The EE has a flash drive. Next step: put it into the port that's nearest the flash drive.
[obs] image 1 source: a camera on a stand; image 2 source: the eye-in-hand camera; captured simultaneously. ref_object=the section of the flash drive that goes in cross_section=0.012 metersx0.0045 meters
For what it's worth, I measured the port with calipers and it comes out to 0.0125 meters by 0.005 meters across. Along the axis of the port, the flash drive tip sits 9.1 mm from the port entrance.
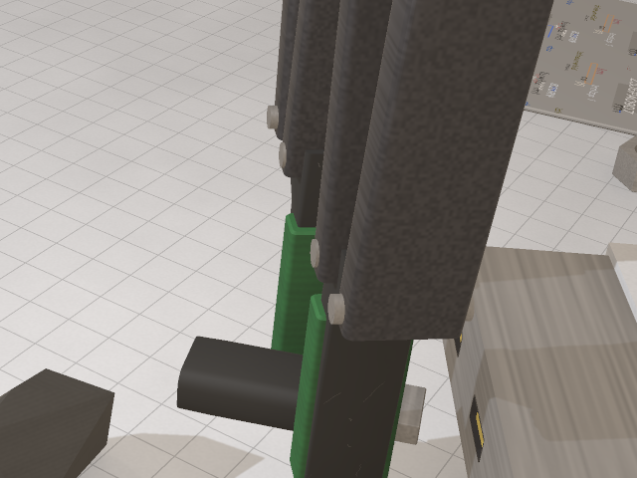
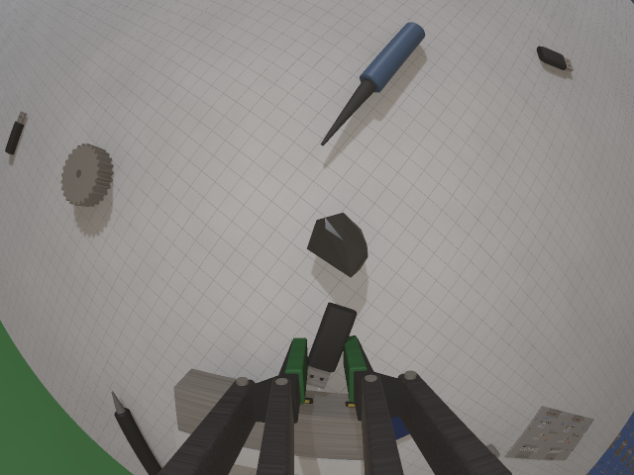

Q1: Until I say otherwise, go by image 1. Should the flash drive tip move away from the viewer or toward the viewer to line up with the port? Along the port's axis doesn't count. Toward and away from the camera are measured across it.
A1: Toward
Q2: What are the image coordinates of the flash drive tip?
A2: (421, 416)
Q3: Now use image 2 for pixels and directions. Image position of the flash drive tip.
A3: (313, 384)
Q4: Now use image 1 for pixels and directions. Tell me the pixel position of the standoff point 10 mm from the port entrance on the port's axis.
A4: (422, 424)
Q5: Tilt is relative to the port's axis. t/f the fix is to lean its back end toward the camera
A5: true
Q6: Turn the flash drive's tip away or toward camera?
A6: away
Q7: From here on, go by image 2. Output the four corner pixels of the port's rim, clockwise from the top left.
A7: (289, 395), (312, 398), (312, 403), (288, 400)
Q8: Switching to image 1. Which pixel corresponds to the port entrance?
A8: (476, 428)
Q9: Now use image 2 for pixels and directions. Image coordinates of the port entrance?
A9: (300, 399)
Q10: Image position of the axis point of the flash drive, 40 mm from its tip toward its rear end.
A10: (338, 318)
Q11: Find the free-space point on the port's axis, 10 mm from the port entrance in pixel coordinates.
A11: (302, 384)
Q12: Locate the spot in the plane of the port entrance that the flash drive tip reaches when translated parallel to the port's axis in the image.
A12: (311, 398)
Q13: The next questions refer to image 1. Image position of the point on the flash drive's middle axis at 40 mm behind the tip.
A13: (214, 376)
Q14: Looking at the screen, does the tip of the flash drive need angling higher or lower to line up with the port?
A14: Higher
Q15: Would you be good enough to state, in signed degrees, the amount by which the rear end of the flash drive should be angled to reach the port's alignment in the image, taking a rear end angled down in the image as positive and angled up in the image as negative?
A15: +7°
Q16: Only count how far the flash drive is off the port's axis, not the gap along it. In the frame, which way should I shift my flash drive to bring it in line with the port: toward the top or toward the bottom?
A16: bottom
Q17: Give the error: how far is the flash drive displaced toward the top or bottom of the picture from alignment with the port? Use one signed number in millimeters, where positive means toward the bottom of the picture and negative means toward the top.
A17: -1.5 mm
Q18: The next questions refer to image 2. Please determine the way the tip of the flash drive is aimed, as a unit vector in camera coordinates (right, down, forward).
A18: [-0.32, 0.95, 0.02]
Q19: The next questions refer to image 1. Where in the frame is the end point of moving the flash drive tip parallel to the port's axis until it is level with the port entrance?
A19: (469, 419)
